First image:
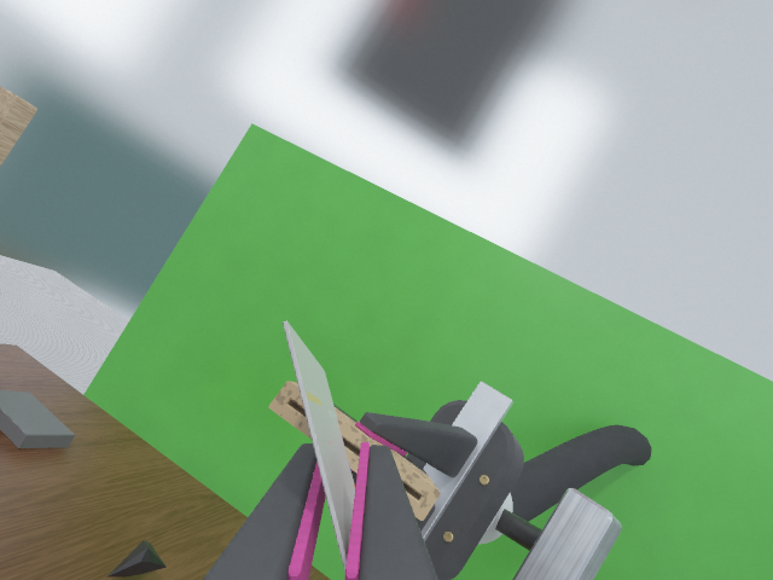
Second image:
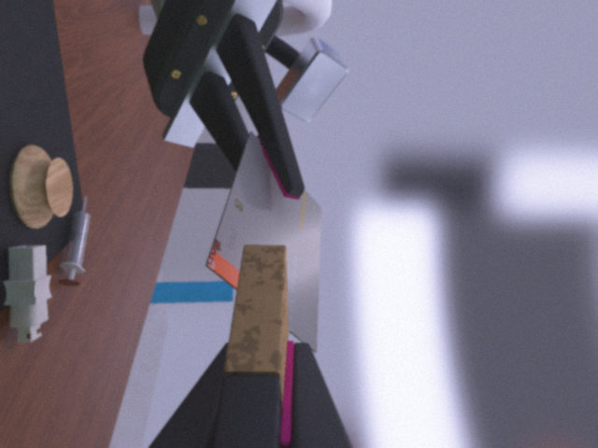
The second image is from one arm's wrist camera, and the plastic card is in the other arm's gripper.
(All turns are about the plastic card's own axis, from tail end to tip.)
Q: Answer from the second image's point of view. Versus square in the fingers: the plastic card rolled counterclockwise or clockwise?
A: Clockwise
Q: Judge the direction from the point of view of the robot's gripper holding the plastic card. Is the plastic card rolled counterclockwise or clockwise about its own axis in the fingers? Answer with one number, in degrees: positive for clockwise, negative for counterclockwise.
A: -17.8
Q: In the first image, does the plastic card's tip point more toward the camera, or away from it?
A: Away
